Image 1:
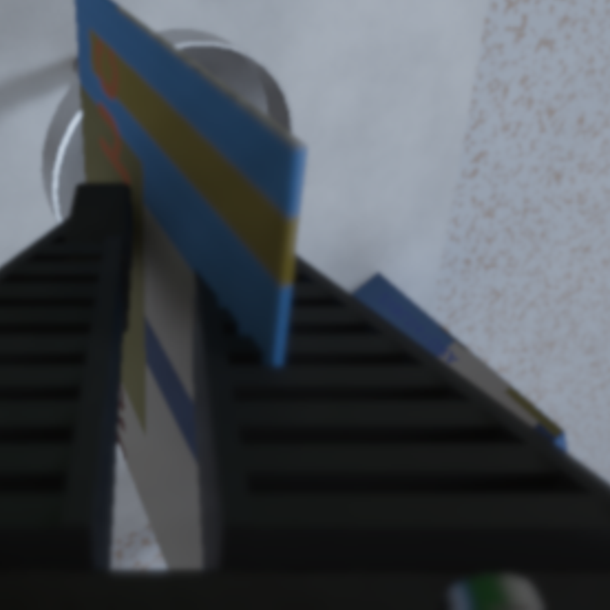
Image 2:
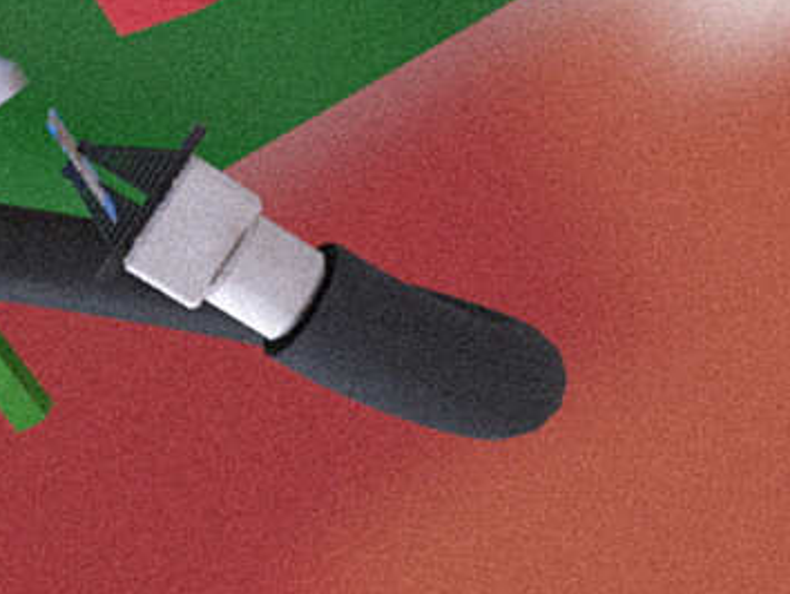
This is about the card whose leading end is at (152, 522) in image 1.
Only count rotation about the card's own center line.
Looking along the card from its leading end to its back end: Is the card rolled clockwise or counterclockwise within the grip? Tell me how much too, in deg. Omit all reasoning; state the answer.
Clockwise, 23.7°
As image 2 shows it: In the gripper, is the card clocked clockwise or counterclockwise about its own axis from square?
Clockwise
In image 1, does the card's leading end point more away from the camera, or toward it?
Away
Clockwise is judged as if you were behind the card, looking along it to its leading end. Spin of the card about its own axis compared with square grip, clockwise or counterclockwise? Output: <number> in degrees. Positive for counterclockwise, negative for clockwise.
23.7
